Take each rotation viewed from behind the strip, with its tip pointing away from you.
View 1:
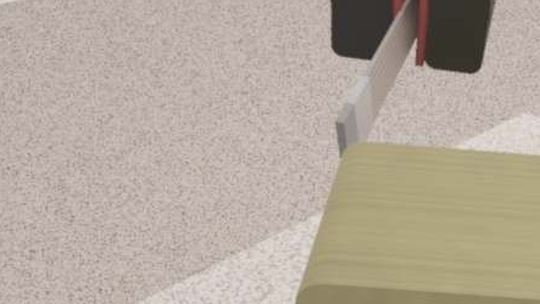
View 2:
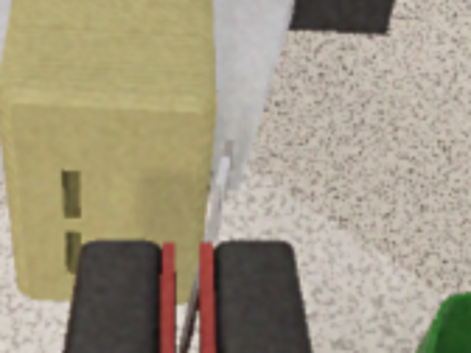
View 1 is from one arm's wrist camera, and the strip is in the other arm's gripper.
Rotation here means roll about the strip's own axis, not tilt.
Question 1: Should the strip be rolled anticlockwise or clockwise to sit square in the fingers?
anticlockwise
